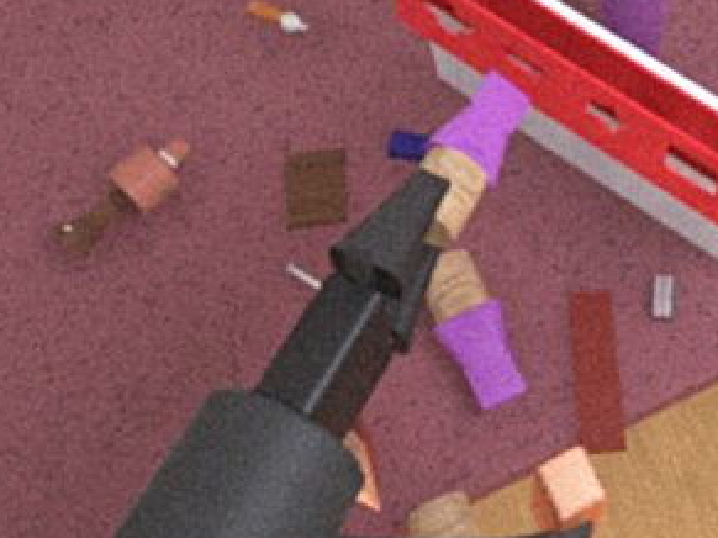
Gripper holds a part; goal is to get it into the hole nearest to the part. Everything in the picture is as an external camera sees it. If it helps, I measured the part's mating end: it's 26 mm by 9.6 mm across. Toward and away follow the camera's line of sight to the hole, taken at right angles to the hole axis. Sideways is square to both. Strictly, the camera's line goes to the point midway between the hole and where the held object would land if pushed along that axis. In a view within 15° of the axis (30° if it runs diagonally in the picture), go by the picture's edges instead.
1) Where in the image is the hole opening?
(522, 64)
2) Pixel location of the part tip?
(507, 87)
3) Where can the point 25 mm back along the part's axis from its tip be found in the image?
(484, 125)
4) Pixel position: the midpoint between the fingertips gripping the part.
(436, 195)
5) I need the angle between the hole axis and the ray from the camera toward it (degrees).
68
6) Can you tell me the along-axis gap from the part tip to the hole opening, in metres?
0.0205
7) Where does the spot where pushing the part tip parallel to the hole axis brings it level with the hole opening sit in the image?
(532, 58)
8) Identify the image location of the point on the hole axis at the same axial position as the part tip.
(498, 93)
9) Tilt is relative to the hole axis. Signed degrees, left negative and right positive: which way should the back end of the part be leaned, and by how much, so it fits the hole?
-7°
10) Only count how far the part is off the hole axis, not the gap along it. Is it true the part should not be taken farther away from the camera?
No
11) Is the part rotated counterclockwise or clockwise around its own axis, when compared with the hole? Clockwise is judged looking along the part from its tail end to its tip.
clockwise
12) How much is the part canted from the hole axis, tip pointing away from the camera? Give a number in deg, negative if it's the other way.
11
